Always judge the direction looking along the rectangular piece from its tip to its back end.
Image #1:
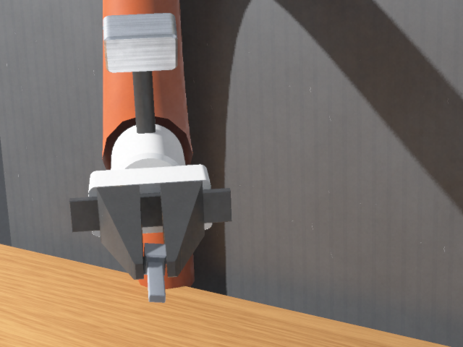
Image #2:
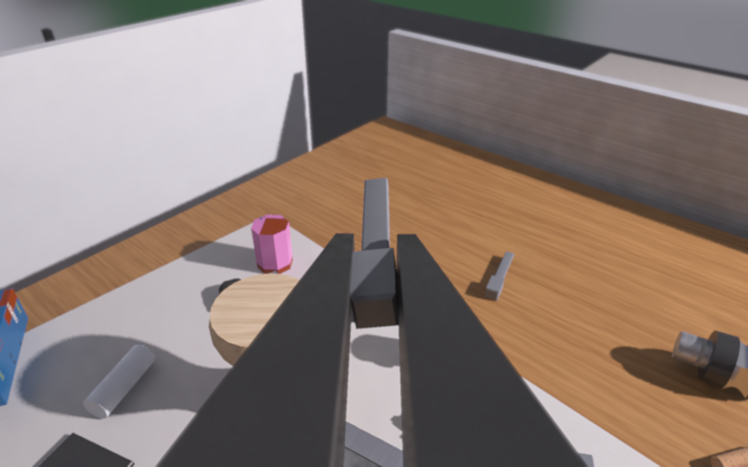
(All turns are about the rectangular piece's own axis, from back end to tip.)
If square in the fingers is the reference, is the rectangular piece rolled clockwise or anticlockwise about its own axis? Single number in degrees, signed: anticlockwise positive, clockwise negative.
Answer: -8
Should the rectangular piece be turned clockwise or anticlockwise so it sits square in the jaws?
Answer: anticlockwise
